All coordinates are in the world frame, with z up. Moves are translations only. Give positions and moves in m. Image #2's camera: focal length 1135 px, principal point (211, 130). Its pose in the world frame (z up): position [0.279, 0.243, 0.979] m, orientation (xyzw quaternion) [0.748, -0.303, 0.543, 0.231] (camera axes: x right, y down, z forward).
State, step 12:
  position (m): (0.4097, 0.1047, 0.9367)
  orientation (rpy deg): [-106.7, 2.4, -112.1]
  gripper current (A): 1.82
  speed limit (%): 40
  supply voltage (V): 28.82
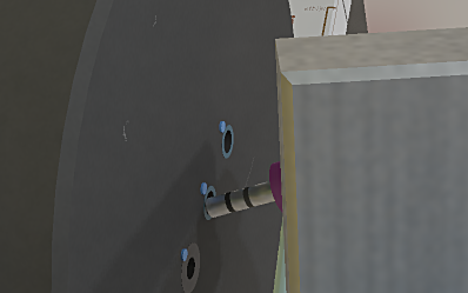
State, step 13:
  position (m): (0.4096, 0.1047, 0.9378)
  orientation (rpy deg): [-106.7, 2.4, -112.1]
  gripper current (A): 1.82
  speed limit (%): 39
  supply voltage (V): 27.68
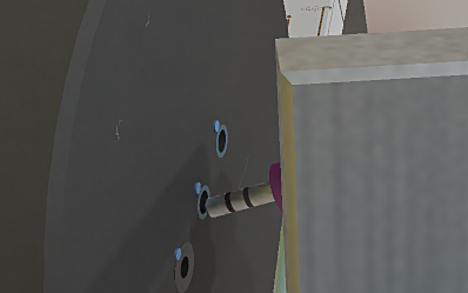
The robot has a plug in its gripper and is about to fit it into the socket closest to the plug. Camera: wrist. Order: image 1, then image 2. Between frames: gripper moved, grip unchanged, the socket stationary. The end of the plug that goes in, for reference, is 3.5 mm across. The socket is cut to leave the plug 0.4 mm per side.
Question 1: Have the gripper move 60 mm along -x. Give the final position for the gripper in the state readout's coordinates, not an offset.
(0.3496, 0.1047, 0.9378)

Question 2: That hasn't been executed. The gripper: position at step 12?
(0.4097, 0.1047, 0.9367)

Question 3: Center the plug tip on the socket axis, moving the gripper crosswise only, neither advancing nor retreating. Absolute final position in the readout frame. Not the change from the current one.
(0.4117, 0.1037, 0.9379)
